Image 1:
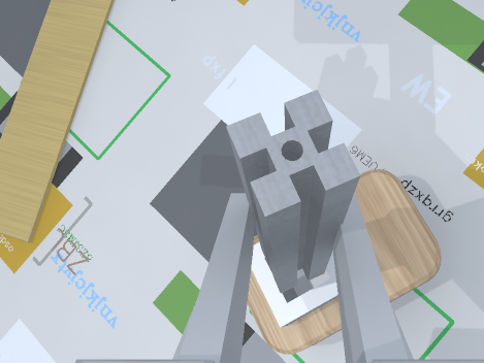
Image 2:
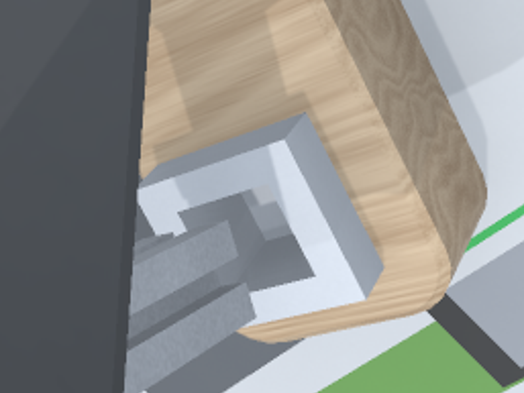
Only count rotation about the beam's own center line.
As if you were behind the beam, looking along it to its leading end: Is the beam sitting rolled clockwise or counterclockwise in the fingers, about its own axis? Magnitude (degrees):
Counterclockwise, 24 degrees

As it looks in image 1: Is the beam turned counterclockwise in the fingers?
Yes

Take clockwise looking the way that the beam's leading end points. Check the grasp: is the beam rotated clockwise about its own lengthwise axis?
No
